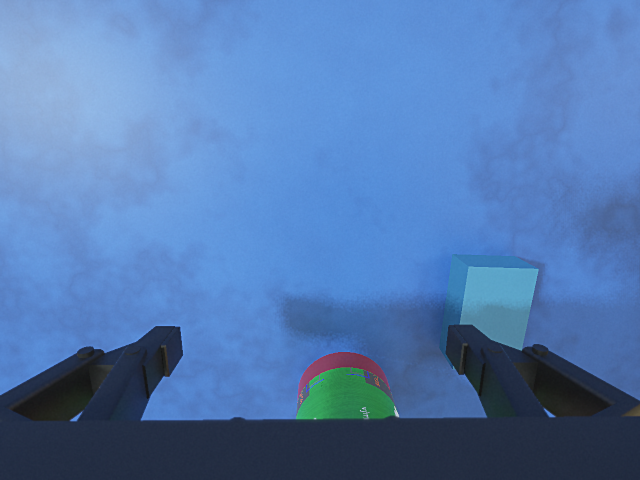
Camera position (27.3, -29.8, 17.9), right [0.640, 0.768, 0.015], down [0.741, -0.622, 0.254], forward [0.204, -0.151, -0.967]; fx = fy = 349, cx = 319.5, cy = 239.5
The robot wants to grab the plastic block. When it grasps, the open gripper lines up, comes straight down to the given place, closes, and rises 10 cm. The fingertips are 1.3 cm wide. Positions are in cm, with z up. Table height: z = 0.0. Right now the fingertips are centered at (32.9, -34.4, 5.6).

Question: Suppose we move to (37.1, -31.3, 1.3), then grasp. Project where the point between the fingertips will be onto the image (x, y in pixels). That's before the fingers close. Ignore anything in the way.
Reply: (412, 315)

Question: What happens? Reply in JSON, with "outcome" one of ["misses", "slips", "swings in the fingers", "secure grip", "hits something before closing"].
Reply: {"outcome": "hits something before closing"}

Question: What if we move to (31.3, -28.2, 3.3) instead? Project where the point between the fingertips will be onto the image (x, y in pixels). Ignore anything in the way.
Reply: (404, 198)

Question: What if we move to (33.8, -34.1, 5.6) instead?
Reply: (336, 349)

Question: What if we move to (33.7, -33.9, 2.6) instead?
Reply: (333, 311)
